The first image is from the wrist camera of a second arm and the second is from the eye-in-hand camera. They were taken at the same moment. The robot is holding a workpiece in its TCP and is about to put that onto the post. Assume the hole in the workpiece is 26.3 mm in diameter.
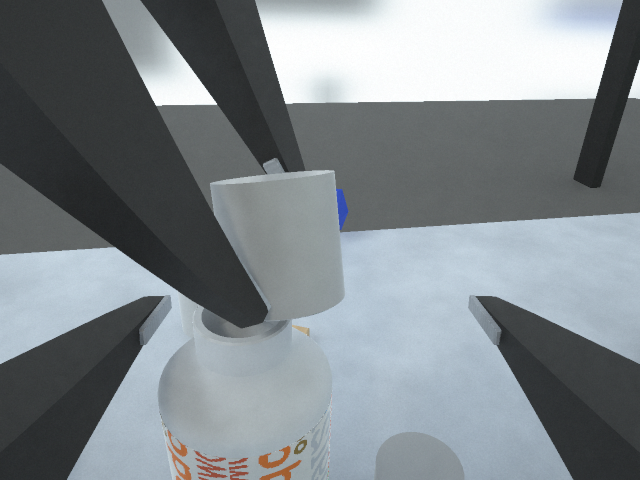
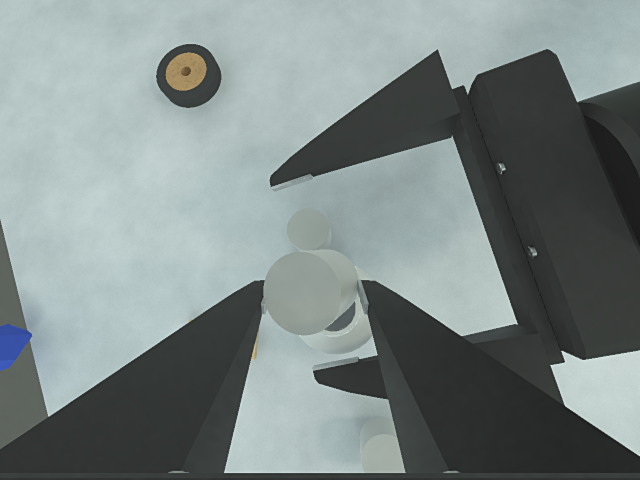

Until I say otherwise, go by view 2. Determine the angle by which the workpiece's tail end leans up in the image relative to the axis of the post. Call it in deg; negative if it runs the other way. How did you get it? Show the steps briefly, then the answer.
Leading end at (326, 282)
30 mm back along its center line: (302, 292)
If it were straight, that would be at (320, 278)
The difference has a component of 14.2 px down in the image
At about 2.76 px/mm, that's 14.2 / 2.76 = 5.1 mm
Its tail end leans asin(5.1 / 30) = 10° that way, so its leading end points up in the image
Answer: -10
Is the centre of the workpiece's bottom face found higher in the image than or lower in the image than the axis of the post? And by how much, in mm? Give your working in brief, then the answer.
Leading end at (326, 282), post at (332, 307)
Gap along the axis ≈ 4.4 mm
Pushed straight on, it lands at (327, 282)
Its miss has a component of 24.8 px up in the image
Scale that way ≈ 2.18 px/mm
Offset = 24.8 / 2.18 = 11.4 mm
Answer: Higher, 11.4 mm
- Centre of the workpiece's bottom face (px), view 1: (286, 299)
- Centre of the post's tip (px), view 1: (242, 312)
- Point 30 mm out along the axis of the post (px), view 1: (235, 206)
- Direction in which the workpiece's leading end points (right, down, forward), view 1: [0.09, 0.98, 0.20]
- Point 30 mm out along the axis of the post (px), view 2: (328, 310)
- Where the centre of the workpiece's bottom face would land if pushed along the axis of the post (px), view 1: (287, 313)
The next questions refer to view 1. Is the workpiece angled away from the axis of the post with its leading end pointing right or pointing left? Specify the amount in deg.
Right, 4 deg
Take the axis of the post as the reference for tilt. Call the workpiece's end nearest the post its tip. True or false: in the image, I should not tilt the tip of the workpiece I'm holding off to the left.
False
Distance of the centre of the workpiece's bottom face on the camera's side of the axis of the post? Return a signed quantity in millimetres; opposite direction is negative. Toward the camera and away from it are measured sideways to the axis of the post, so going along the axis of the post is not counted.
1.7
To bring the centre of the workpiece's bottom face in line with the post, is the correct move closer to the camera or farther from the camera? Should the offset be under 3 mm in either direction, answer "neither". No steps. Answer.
neither
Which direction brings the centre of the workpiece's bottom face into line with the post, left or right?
Left
